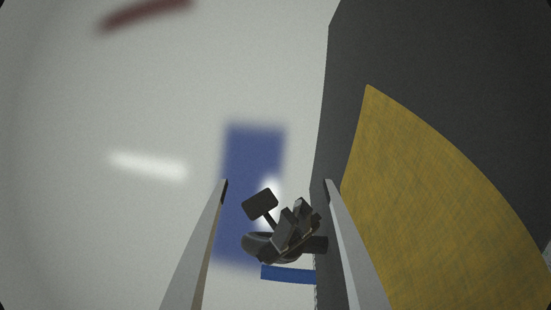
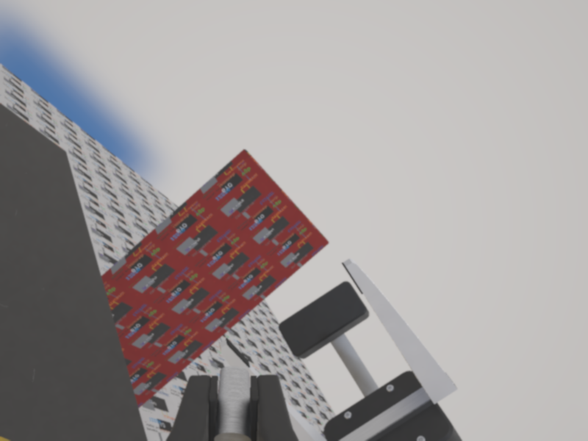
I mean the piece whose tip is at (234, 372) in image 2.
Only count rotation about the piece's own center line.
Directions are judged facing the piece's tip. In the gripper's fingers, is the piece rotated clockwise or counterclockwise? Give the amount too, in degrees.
7° counterclockwise
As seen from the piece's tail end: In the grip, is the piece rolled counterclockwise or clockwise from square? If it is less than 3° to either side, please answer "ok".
Clockwise
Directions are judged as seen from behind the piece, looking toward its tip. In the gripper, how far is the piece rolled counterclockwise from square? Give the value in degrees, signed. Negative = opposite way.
-7
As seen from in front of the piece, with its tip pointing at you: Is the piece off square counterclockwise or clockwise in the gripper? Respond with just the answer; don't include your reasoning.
Counterclockwise
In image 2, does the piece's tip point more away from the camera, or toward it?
Away
